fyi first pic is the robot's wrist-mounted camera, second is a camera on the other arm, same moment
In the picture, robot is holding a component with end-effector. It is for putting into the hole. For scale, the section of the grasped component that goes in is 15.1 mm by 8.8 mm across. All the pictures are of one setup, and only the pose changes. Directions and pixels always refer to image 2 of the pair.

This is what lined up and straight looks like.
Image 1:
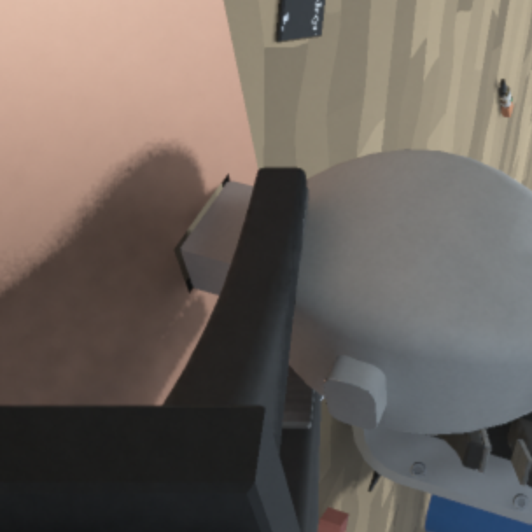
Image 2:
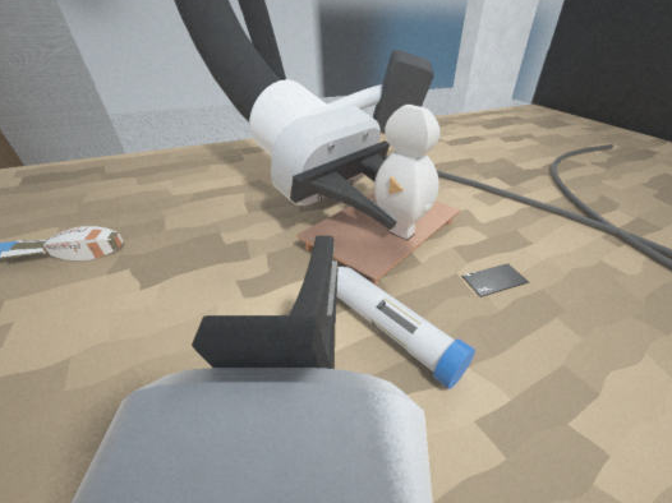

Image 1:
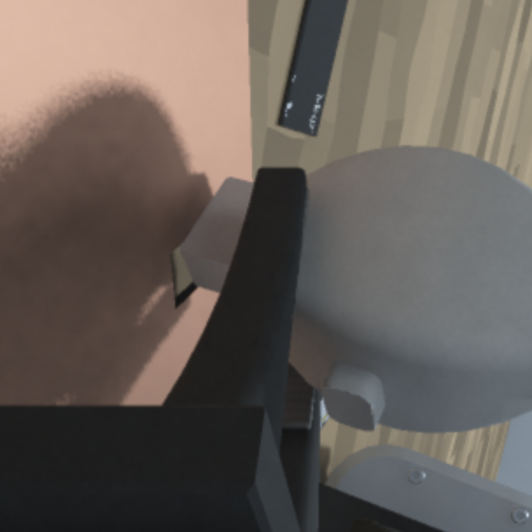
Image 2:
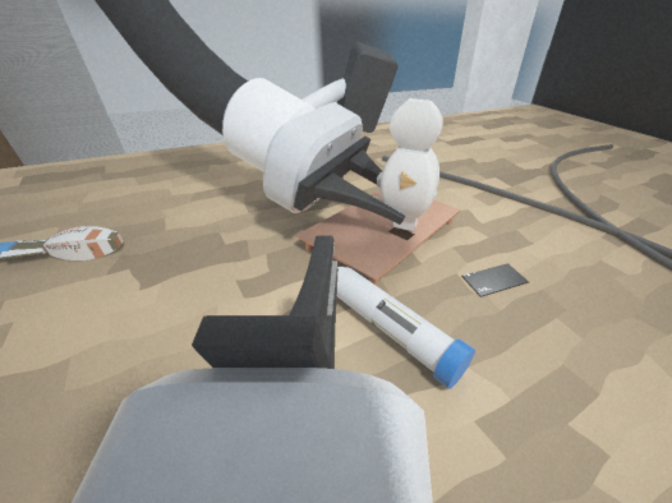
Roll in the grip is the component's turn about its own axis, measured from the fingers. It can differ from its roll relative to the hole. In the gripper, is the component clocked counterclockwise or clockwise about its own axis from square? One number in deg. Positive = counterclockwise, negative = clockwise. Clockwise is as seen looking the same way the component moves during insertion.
4
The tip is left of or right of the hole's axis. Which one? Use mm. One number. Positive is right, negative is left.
2
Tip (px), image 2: (405, 226)
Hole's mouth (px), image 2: (401, 233)
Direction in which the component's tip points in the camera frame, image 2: [-0.04, 0.79, 0.62]

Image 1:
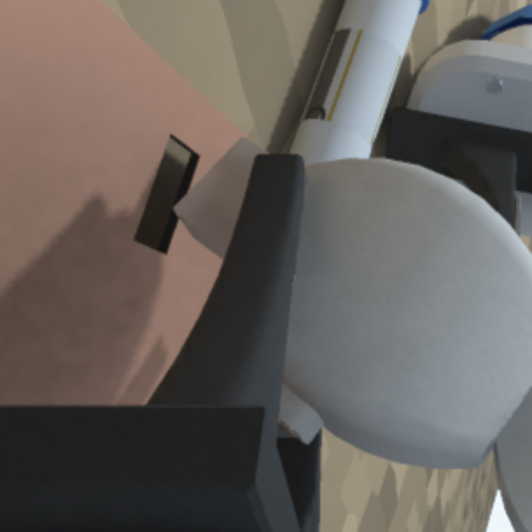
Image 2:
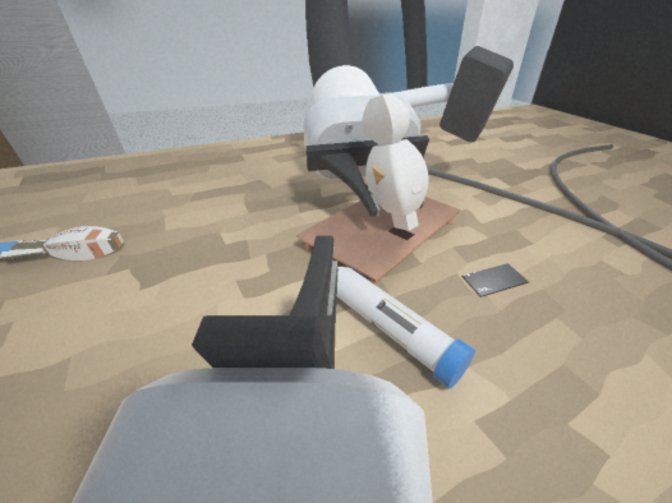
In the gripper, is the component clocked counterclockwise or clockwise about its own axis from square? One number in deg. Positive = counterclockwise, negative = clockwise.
15
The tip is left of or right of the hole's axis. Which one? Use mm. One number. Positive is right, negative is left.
3
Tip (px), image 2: (406, 226)
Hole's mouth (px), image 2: (401, 233)
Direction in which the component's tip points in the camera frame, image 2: [0.22, 0.88, 0.42]
